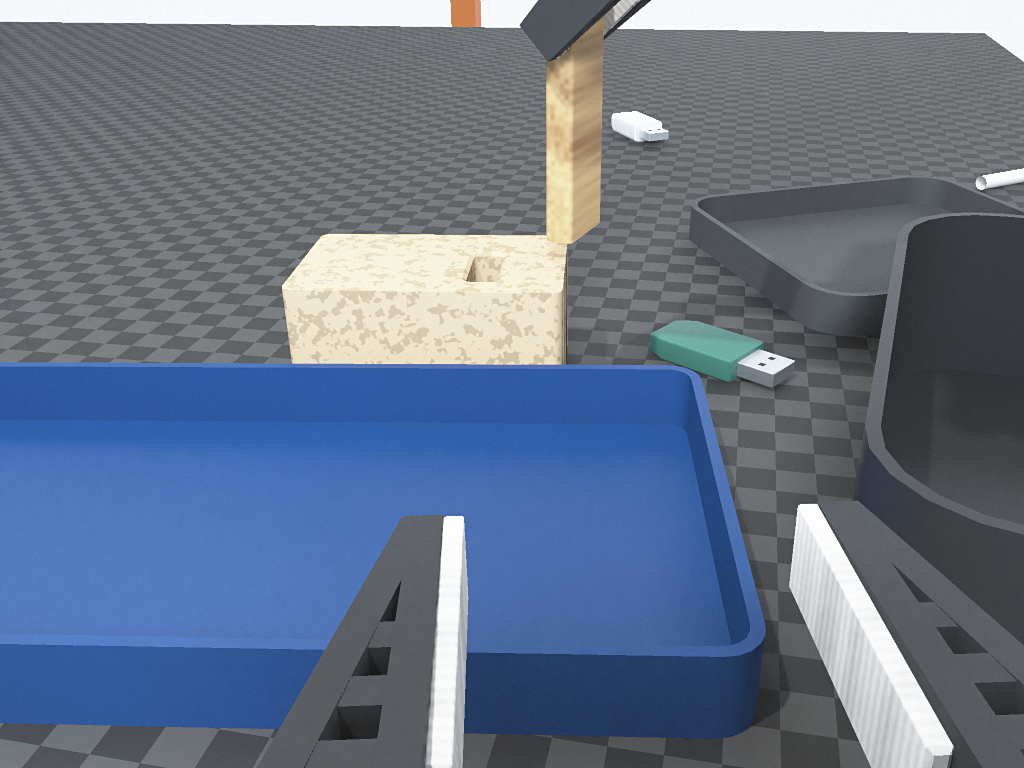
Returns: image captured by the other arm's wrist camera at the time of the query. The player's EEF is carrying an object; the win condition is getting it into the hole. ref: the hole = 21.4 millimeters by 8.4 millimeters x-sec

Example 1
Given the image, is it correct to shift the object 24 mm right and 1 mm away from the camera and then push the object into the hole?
No. That move goes the wrong way. Roll the object 22° counterclockwise, as seen from its top. Move the object 24 mm left and 1 mm away from the camera. Then slide it straight in.
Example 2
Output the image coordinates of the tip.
(573, 230)
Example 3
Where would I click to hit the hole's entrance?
(484, 266)
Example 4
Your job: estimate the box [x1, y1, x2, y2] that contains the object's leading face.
[545, 218, 601, 244]
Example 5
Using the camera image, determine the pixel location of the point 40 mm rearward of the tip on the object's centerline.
(575, 76)
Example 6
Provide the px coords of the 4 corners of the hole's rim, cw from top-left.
(474, 253), (503, 253), (496, 280), (464, 280)
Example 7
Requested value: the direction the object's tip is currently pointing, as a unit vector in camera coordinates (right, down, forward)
[0.02, 0.89, 0.45]
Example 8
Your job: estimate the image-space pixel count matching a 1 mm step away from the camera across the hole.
1.3
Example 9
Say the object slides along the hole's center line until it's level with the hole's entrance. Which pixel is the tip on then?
(573, 265)
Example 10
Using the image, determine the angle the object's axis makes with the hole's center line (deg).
0°
